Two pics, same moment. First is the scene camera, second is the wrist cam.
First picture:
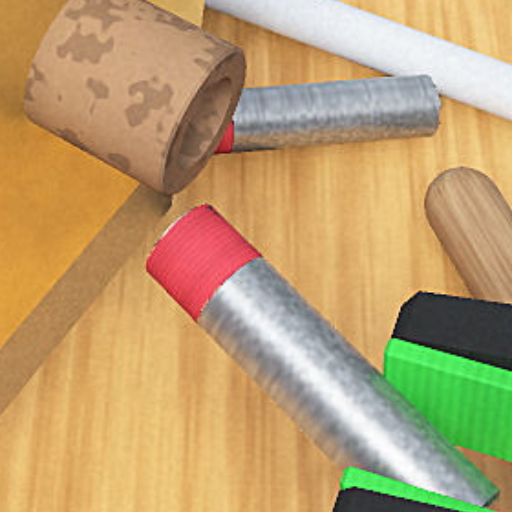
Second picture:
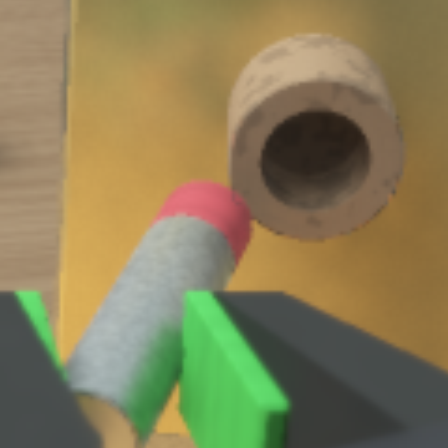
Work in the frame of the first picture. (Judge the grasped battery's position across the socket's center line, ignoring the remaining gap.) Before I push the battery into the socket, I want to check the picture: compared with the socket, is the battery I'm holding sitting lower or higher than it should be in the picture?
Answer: lower

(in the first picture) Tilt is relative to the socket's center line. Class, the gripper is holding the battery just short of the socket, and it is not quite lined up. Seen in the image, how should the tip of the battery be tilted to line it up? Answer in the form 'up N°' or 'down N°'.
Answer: down 15°

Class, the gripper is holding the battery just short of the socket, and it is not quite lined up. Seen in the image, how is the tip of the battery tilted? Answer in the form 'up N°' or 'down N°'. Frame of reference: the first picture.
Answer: up 15°

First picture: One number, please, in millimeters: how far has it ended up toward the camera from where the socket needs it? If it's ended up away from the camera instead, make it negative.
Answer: +1.5 mm

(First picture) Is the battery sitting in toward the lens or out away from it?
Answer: in
